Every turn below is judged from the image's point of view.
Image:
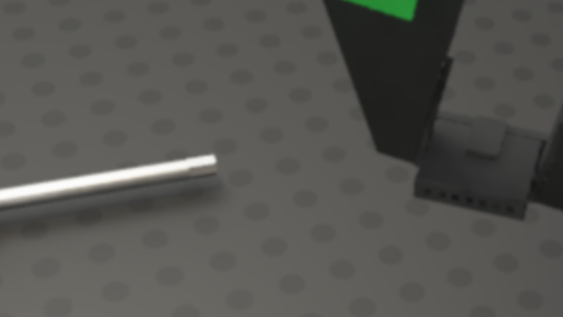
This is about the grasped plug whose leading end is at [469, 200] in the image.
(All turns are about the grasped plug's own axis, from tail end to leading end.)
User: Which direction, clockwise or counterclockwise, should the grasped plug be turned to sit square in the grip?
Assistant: clockwise
